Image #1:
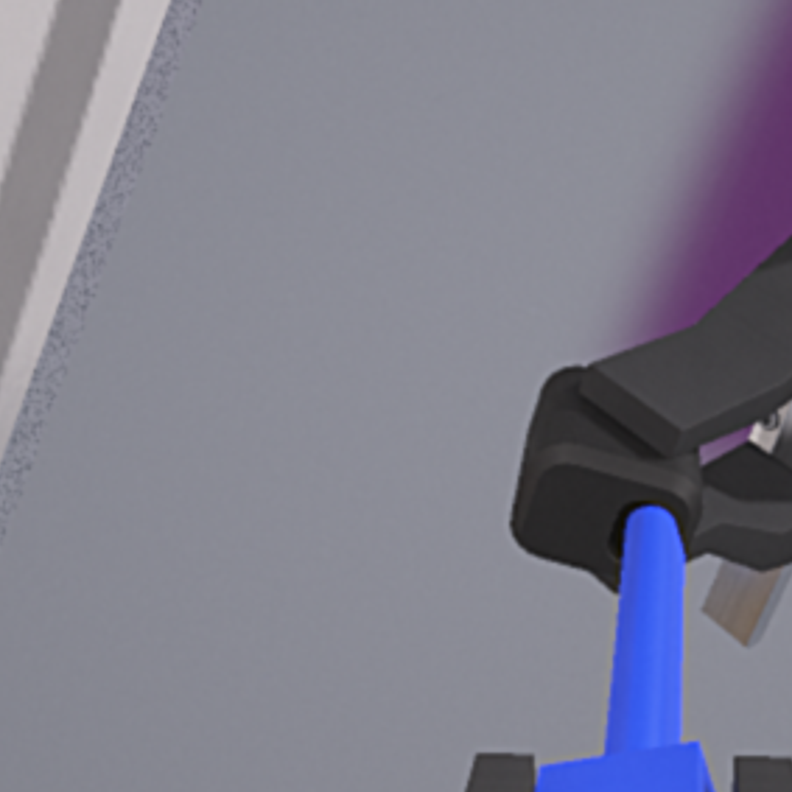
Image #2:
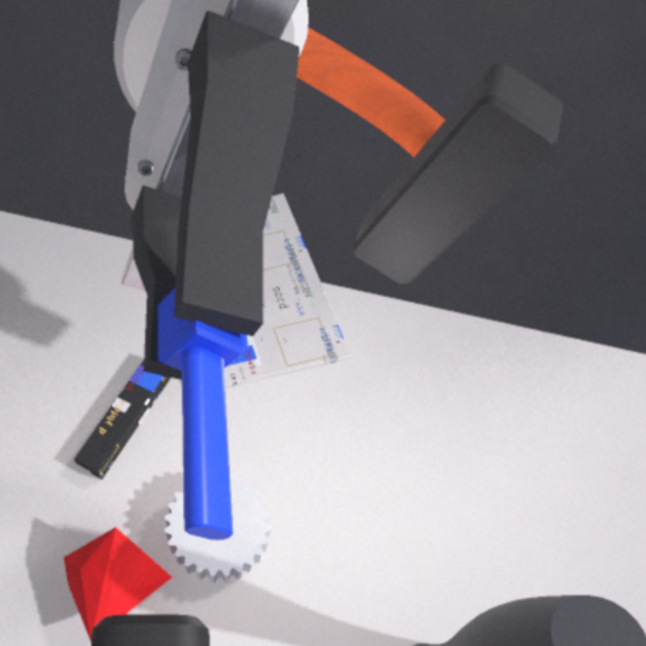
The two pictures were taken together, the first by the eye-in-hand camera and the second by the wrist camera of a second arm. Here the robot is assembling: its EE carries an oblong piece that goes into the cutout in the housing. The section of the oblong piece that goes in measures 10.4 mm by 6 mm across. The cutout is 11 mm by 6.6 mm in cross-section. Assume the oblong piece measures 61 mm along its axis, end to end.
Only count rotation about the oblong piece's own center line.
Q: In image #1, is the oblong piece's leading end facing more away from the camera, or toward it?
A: away

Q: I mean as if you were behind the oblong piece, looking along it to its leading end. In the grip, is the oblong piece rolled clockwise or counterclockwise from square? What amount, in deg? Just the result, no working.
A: counterclockwise, 15.2°

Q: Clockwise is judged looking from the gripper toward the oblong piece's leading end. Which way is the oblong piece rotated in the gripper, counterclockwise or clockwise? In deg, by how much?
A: counterclockwise, 15.2°
